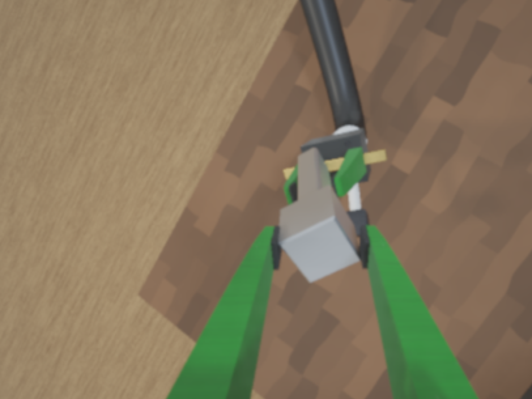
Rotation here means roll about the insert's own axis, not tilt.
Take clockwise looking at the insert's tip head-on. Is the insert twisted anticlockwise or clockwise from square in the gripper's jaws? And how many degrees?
Clockwise, 28 deg
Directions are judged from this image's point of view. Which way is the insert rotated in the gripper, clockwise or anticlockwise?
Anticlockwise
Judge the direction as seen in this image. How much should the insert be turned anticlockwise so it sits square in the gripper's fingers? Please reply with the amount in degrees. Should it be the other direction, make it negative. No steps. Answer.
-28
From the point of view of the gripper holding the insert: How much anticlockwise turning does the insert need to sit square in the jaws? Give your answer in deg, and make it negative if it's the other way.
-28
